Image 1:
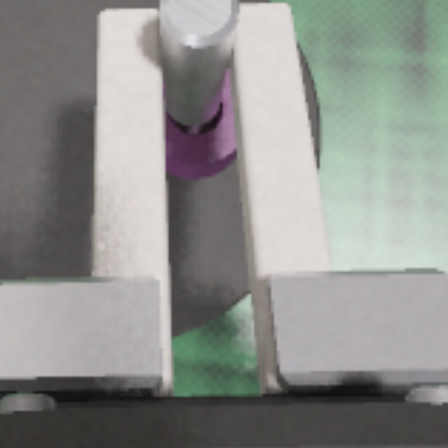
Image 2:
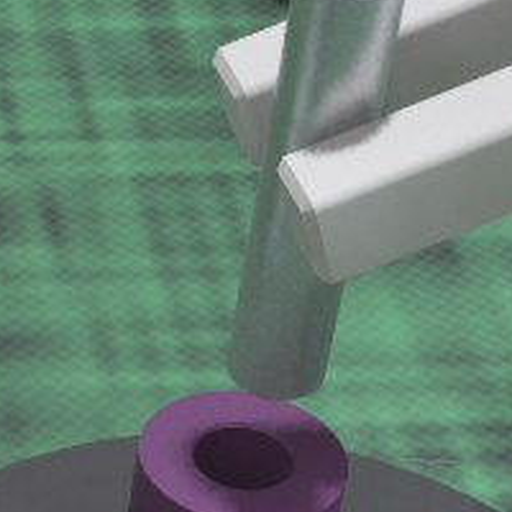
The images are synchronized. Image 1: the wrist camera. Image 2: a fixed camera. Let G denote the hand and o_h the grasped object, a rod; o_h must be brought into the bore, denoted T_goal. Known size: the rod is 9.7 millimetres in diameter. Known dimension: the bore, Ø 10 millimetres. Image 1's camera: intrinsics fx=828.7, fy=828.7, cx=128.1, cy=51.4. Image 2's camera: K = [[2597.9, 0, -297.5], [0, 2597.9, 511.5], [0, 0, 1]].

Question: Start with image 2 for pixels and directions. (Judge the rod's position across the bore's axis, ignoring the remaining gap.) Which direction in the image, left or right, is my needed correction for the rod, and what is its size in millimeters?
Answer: Left, 1.5 mm
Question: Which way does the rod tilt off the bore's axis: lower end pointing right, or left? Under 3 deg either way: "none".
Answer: none
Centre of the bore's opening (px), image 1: [195, 107]
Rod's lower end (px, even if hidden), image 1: [192, 99]
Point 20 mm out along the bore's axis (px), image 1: [198, 79]
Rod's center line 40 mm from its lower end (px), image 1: [197, 24]
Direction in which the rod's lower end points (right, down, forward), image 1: [0.05, 0.30, 0.95]
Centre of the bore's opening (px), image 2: [243, 455]
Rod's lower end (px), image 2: [273, 376]
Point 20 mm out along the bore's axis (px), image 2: [272, 299]
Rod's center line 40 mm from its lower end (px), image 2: [342, 25]
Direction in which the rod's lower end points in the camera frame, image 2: [-0.01, 0.75, 0.67]
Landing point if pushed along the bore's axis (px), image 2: [257, 460]
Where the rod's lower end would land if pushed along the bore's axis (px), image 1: [191, 114]
